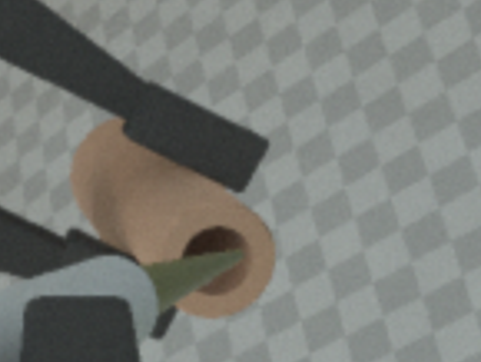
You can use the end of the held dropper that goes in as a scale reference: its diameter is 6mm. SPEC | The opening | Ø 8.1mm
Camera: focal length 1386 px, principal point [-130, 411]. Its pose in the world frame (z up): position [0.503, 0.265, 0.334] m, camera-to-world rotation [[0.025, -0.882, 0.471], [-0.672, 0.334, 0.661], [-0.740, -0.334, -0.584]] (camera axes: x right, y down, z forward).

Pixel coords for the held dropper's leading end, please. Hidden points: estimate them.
[238, 255]

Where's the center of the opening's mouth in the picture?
[216, 261]

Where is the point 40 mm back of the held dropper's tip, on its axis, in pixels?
[67, 321]

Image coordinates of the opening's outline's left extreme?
[180, 260]

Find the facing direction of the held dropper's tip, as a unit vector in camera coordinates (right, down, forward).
[0.57, -0.23, 0.79]

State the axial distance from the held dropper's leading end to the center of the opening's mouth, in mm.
10.5 mm

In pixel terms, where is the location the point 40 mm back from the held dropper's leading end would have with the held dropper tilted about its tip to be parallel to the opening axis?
[355, 361]

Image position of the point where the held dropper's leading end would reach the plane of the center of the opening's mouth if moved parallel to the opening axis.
[217, 235]

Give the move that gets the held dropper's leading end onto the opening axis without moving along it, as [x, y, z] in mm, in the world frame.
[-2.0, 1.5, -1.6]

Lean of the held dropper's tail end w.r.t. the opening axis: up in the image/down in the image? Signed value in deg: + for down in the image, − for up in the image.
-1.9

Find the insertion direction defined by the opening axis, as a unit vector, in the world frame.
[0.73, 0.51, -0.46]

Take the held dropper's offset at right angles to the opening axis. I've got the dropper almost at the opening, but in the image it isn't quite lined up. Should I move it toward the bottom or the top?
bottom

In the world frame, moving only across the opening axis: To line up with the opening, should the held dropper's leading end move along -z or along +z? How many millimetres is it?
-z, 1.6 mm

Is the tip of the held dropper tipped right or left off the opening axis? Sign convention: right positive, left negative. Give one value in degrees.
33.6

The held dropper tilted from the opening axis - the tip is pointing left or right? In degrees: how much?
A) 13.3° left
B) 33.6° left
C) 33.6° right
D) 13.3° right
C

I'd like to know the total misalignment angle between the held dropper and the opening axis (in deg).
33.7°
